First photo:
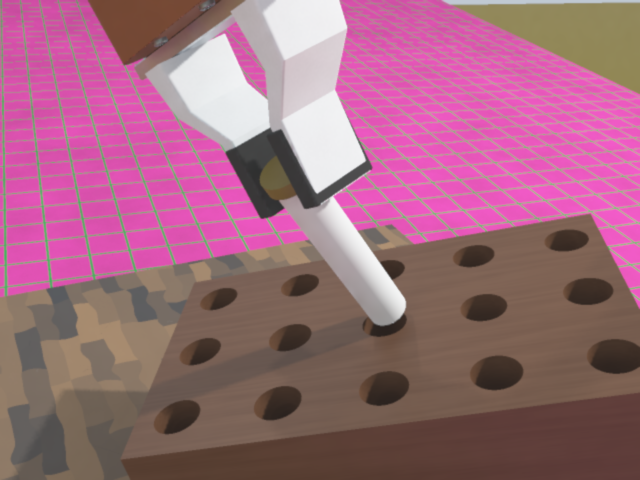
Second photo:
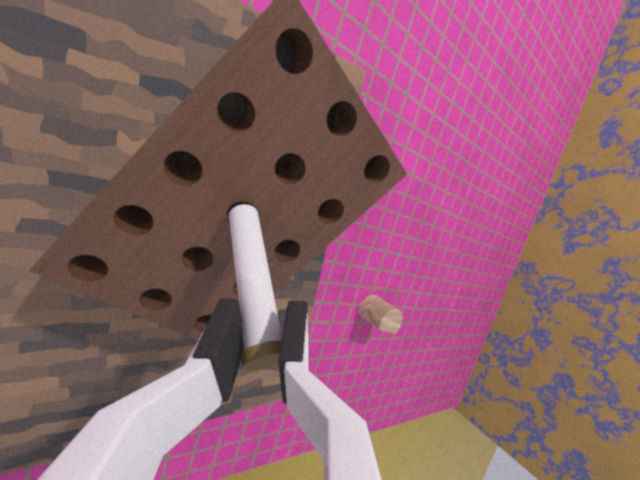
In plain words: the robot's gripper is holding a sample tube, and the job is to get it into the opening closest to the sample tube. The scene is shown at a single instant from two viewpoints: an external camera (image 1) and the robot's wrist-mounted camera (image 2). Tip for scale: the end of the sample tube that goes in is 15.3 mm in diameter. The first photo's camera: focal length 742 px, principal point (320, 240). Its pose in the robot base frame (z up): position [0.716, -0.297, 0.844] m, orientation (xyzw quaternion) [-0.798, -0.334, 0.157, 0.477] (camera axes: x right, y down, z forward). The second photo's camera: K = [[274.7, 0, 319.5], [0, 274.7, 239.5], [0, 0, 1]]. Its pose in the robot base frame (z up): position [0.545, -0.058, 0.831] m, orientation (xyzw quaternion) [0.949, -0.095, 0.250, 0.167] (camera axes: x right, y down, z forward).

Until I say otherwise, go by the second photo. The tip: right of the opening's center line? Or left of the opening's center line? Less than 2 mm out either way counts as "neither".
neither
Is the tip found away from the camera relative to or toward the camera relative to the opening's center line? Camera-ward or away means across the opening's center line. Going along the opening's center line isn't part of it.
Toward
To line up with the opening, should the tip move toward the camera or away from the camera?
Away
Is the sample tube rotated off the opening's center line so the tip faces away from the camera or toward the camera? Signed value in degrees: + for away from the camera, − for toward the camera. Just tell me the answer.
-21
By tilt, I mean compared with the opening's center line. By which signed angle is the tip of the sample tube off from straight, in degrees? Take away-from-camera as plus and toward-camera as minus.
-21°
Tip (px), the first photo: (388, 310)
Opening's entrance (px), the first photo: (384, 322)
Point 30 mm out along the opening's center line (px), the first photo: (368, 258)
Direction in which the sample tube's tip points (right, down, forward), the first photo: [0.47, 0.62, 0.63]
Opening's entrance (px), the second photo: (242, 215)
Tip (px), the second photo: (243, 213)
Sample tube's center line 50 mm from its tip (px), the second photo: (255, 291)
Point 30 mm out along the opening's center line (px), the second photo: (246, 241)
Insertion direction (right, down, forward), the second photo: [-0.29, -0.50, 0.82]
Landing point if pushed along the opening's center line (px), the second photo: (242, 210)
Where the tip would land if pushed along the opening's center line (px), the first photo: (390, 318)
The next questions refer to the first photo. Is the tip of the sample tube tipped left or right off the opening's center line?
Right
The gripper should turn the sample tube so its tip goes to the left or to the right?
So the tip goes to the left.
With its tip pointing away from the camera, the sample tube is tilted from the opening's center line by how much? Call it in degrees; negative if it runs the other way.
14
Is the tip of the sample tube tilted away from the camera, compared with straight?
Yes
